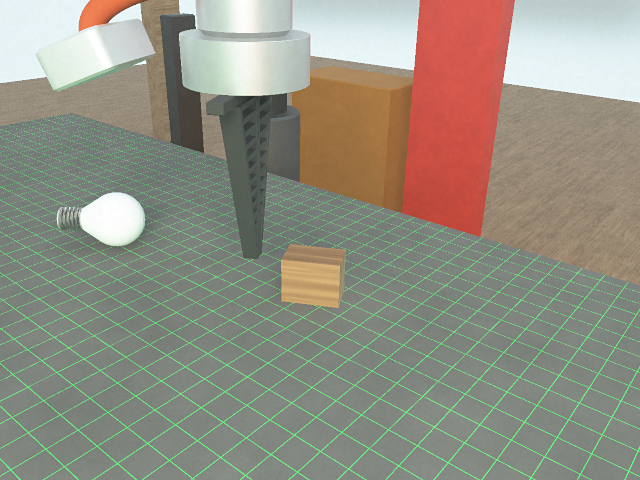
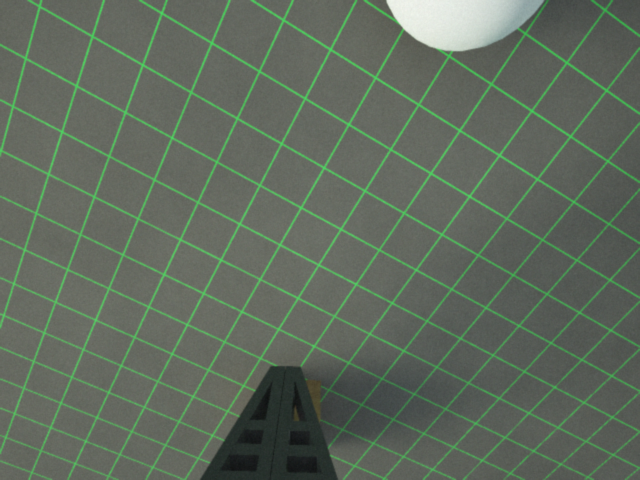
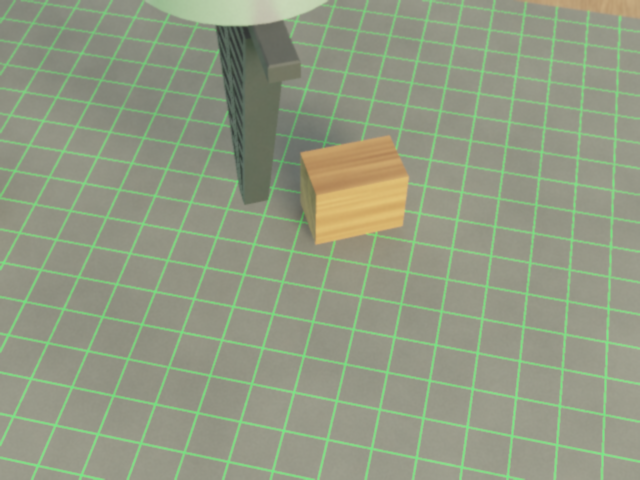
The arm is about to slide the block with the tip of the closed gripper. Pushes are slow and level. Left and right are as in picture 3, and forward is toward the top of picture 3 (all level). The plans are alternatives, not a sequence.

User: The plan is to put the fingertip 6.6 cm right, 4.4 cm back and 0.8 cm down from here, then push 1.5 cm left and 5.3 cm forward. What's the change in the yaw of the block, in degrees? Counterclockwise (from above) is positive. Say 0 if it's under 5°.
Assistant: 30

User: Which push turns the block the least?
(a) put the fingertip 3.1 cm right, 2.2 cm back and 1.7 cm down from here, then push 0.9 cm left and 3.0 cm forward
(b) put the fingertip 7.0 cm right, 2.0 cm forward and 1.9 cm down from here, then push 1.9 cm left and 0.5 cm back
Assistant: (b)

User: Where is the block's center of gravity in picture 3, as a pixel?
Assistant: (352, 190)

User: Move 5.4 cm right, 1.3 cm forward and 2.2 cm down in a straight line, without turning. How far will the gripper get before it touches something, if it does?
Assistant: About 1.8 cm

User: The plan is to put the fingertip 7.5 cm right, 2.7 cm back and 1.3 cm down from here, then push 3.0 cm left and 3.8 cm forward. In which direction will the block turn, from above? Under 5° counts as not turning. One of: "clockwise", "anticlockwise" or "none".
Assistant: anticlockwise

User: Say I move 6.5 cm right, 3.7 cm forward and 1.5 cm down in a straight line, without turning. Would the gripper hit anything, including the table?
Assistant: Yes

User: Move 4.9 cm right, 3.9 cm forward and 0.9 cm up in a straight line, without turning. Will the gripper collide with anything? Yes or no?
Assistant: Yes

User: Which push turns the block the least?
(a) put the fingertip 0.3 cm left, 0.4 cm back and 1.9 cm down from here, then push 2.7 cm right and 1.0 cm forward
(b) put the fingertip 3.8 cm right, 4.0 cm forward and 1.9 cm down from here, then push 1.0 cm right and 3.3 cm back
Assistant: (a)

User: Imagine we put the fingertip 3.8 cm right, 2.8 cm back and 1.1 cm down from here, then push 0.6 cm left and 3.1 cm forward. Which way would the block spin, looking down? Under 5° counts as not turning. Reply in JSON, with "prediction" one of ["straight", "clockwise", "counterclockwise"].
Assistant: {"prediction": "clockwise"}

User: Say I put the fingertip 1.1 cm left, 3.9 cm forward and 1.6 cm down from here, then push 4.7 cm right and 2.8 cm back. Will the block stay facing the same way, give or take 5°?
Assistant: No
